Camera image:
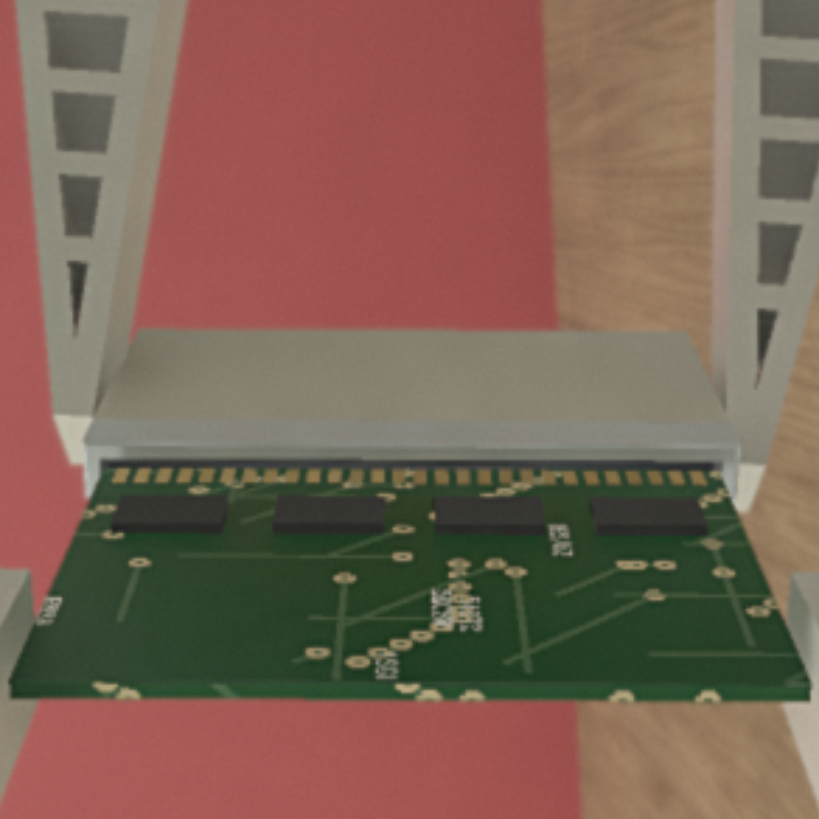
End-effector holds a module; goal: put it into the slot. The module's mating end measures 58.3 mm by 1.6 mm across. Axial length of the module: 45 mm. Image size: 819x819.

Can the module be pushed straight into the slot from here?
Yes. It's lined up and straight, so push it straight in.

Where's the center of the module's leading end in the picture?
(411, 476)

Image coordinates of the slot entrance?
(411, 472)

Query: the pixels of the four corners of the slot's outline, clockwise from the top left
(99, 458), (723, 461), (721, 487), (100, 484)

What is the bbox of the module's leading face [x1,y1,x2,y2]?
[113, 467, 709, 485]

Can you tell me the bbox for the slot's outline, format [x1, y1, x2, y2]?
[99, 458, 723, 487]

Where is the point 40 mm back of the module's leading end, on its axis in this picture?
(410, 660)

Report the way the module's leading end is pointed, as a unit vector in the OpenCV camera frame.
[0.00, -0.40, 0.92]

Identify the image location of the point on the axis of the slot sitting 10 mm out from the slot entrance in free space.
(411, 510)

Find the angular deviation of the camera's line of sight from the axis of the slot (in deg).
20.1 deg

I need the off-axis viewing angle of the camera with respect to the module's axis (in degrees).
20.2 deg

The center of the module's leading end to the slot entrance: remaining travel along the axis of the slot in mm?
1.0 mm

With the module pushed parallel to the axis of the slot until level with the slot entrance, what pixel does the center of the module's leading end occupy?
(411, 472)

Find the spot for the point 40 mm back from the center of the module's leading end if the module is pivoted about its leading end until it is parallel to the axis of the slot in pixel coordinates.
(410, 660)

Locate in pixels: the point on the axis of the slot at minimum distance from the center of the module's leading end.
(411, 476)
